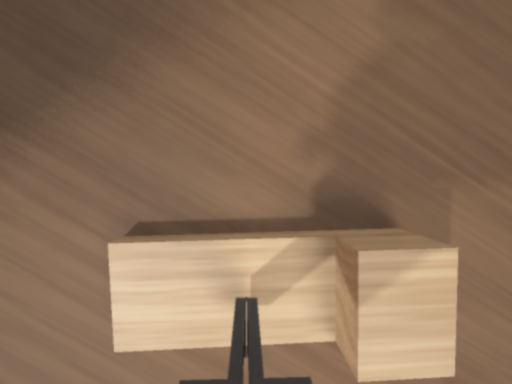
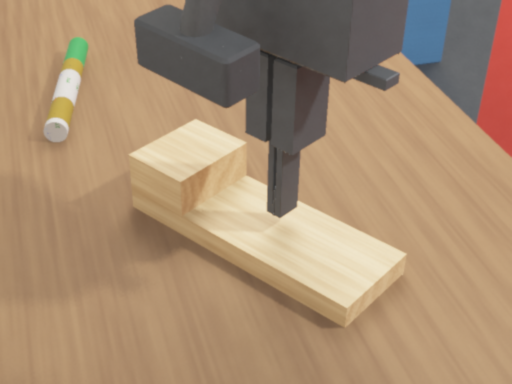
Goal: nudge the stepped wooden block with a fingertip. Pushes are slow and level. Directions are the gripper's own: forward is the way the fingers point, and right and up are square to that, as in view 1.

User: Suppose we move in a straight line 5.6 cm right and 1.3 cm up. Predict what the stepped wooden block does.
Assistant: It slides along with almost no turn.
